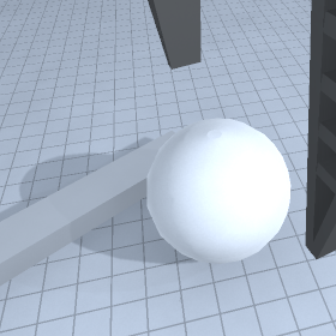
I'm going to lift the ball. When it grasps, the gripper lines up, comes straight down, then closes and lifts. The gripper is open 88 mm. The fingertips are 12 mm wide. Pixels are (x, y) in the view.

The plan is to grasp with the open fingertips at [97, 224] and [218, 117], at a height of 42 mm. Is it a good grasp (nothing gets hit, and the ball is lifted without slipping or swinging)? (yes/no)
no
